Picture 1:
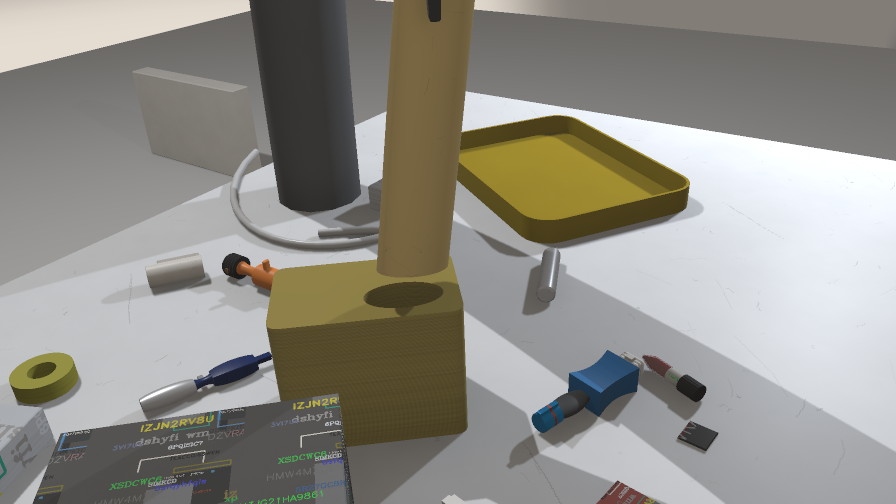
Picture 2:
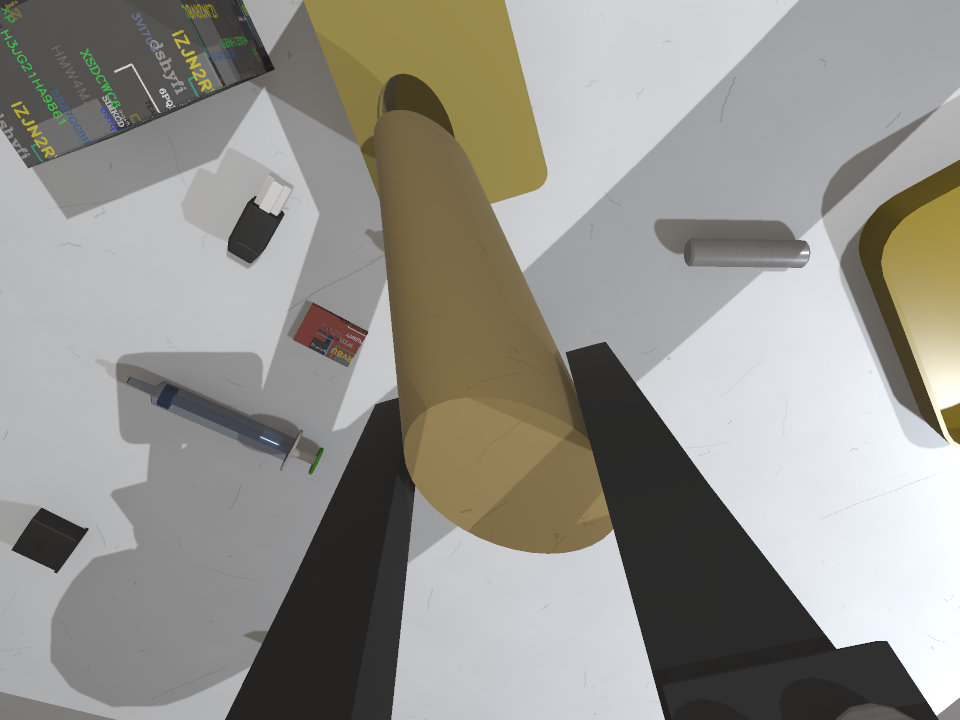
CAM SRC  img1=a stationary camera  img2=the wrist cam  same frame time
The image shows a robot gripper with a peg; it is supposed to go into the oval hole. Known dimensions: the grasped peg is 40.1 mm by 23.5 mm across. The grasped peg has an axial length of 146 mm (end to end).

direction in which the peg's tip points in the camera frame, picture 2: [-0.16, -0.56, 0.81]
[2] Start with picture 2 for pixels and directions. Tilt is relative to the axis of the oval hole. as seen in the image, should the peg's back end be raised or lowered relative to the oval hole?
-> it should be raised.
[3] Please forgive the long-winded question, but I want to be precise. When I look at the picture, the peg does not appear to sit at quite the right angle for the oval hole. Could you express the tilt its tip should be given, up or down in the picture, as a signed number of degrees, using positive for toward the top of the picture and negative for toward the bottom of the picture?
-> -6.2°
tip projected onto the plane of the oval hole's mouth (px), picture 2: (429, 153)
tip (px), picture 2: (426, 162)
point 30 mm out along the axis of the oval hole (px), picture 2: (410, 155)
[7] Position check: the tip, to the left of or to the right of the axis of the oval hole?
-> right
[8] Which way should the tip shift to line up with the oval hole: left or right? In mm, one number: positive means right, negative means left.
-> -4
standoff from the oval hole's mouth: 15 mm
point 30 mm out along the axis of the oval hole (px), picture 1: (399, 242)
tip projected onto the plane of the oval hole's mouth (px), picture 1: (414, 291)
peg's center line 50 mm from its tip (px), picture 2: (444, 222)
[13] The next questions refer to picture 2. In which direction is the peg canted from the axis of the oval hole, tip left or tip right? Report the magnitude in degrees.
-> left, 8.5 deg
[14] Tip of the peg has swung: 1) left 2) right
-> 1
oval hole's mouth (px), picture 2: (417, 137)
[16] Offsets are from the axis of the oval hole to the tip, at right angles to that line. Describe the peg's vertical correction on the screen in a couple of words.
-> Move it up
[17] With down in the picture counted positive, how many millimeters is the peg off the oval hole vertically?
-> 5 mm
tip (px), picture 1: (413, 266)
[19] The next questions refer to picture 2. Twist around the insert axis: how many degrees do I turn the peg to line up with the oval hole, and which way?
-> 26.9°, clockwise
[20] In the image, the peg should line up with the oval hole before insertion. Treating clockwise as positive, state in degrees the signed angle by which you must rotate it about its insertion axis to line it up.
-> +26.9°
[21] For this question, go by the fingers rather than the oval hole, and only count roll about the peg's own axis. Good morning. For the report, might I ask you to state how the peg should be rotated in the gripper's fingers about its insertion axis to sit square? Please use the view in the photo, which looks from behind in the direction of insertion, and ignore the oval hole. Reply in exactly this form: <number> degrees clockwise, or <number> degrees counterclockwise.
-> 26.4 degrees clockwise
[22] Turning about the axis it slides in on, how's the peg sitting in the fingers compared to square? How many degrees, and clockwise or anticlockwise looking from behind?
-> 26.4 degrees anticlockwise
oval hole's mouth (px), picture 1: (403, 294)
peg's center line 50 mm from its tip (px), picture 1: (420, 171)
